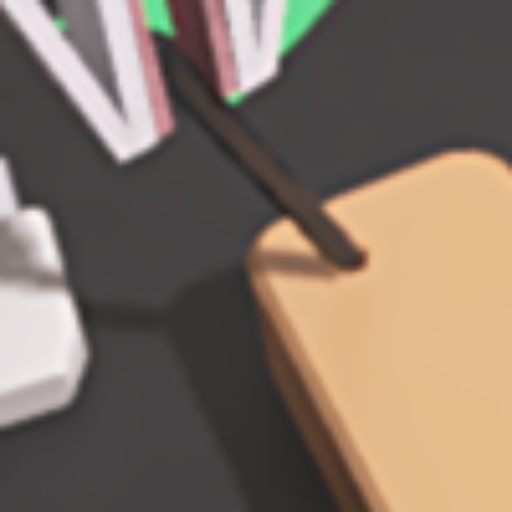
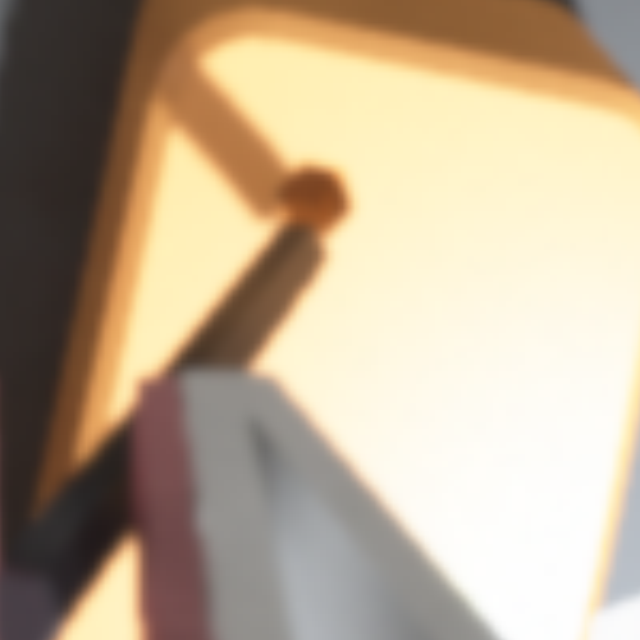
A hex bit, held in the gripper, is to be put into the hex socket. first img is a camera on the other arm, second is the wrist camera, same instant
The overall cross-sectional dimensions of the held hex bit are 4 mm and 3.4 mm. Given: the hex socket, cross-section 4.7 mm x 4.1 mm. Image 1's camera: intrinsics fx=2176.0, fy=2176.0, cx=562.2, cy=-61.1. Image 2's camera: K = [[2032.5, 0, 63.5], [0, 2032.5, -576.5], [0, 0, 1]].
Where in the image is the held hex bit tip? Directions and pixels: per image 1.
(347, 258)
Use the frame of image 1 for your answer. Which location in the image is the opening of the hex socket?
(349, 258)
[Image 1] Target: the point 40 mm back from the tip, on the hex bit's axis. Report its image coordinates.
(175, 72)
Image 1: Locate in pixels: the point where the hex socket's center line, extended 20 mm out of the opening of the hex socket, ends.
(328, 140)
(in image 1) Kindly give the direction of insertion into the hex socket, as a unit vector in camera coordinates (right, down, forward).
[0.05, 0.74, 0.67]
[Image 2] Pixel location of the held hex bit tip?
(299, 251)
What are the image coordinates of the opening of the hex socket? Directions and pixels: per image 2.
(314, 199)
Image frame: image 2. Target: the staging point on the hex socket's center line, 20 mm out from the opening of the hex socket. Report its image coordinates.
(362, 349)
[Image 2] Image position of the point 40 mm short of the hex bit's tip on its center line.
(67, 552)
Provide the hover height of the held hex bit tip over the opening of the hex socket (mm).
2.9 mm
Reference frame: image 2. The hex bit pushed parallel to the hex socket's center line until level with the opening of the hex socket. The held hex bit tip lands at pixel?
(293, 232)
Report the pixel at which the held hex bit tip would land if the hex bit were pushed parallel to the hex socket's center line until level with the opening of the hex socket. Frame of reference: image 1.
(350, 274)
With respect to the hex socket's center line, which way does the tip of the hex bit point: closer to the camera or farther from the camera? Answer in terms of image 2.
farther
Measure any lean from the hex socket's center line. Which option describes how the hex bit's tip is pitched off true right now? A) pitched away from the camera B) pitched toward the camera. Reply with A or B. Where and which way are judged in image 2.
A
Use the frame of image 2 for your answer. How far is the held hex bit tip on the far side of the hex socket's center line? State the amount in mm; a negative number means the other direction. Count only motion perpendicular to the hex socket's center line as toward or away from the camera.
1.5
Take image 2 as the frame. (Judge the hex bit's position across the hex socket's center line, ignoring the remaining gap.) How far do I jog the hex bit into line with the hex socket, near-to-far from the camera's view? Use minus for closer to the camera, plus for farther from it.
-1.5 mm
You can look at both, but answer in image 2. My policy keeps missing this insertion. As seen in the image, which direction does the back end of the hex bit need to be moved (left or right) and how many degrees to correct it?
Right, 18 degrees
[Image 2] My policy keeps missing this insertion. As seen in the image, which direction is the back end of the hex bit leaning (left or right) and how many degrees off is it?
Left, 18 degrees
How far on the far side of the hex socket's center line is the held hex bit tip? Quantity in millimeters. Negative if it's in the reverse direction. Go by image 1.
-2.3
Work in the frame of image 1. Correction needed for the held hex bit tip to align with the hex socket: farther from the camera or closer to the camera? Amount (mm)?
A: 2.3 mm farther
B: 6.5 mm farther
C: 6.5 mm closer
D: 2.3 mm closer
A
